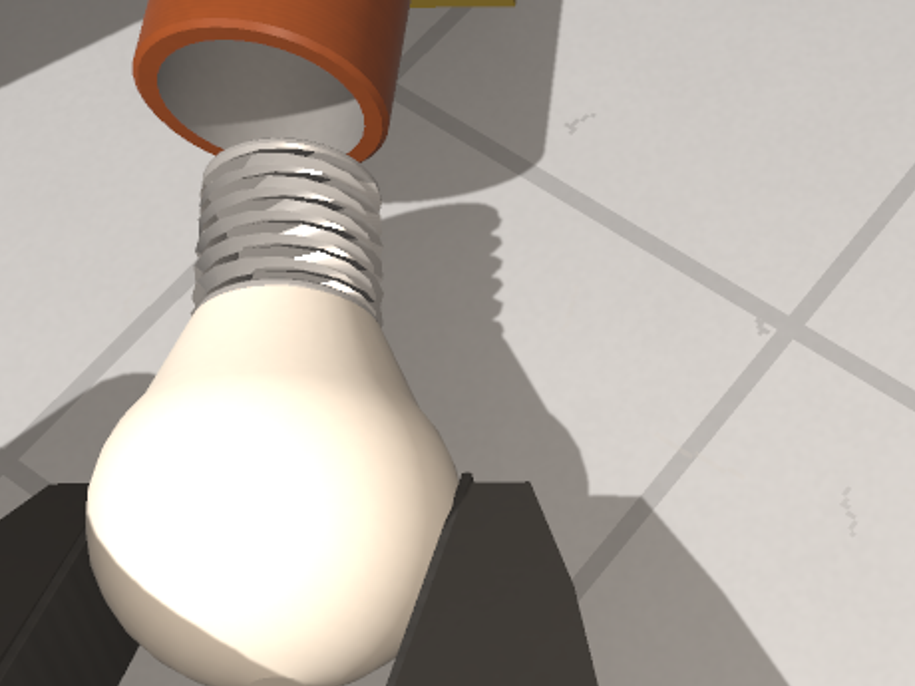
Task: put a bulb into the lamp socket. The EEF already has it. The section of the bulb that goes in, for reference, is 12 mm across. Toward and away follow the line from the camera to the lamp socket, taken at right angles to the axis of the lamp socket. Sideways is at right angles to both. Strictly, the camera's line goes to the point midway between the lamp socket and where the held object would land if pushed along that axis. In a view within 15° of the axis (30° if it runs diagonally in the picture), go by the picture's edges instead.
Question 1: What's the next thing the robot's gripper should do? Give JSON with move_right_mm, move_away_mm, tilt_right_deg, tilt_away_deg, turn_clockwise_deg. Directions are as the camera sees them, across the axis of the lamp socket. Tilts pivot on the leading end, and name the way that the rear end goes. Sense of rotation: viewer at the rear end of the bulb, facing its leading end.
{"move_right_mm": -2.9, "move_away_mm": -3.1, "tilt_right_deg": -7, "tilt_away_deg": 4, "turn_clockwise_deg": 0}
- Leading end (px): [293, 187]
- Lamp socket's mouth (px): [262, 105]
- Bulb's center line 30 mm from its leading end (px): [280, 585]
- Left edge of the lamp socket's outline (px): [157, 77]
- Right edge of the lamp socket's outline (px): [363, 133]
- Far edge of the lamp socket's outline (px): [253, 159]
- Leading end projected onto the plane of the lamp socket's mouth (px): [302, 142]
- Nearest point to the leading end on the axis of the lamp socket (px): [253, 151]
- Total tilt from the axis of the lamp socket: 8°
